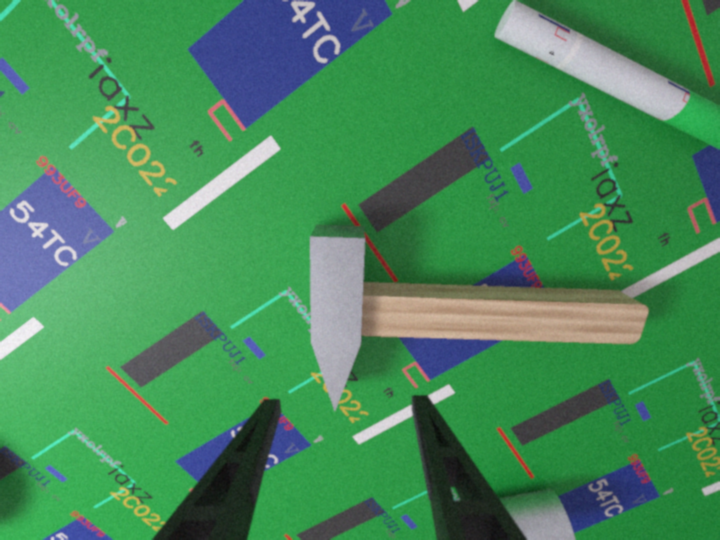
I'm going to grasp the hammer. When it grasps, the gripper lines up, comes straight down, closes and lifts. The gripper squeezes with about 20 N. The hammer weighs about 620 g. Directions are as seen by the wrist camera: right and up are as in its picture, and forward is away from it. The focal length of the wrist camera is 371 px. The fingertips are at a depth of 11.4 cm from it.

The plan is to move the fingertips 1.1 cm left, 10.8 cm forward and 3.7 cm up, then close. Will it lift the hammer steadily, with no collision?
Yes

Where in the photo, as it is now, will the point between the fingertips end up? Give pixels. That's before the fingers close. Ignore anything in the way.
(334, 276)
